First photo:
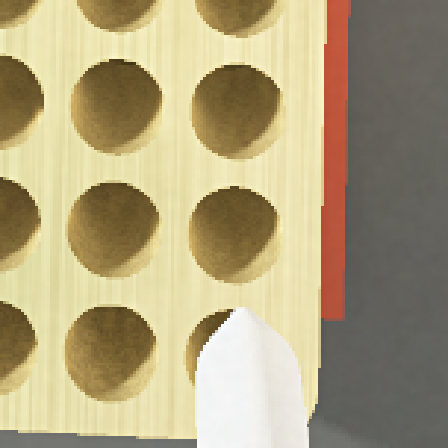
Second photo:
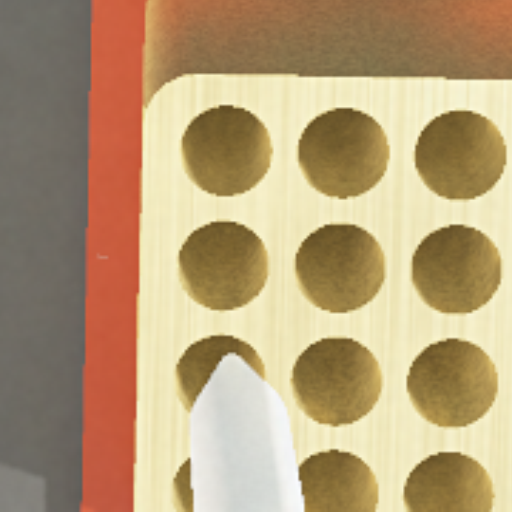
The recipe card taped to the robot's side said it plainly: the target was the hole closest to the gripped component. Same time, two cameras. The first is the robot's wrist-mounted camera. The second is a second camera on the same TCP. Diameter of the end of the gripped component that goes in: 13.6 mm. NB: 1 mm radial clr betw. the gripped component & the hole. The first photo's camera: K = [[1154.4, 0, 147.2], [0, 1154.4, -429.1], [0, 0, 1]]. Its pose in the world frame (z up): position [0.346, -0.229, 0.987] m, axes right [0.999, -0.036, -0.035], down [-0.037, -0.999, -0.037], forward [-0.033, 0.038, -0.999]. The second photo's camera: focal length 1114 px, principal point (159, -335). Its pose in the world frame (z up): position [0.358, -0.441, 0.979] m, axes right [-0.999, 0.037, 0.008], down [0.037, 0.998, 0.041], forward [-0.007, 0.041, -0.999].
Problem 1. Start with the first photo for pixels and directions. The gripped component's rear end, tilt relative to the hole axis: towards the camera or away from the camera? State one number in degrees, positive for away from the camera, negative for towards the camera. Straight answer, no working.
0
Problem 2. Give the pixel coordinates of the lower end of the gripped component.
(244, 319)
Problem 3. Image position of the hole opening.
(235, 235)
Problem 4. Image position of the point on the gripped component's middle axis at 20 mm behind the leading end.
(250, 416)
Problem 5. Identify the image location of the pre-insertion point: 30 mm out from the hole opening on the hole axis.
(244, 352)
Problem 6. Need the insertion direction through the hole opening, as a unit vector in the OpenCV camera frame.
[0.03, 0.04, 1.00]
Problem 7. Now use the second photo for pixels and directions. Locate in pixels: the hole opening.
(223, 265)
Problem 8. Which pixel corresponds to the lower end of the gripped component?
(231, 365)
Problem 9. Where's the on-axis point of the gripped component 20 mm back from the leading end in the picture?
(243, 467)
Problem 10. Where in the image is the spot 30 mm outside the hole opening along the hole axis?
(236, 387)
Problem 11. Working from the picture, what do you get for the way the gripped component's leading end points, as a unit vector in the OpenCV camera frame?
[-0.01, -0.04, 1.00]
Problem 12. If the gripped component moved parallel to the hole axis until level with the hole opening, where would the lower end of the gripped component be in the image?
(221, 270)
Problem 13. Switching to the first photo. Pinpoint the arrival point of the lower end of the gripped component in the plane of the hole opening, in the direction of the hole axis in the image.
(236, 229)
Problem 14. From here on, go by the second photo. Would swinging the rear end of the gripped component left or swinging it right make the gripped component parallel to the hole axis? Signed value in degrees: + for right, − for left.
0
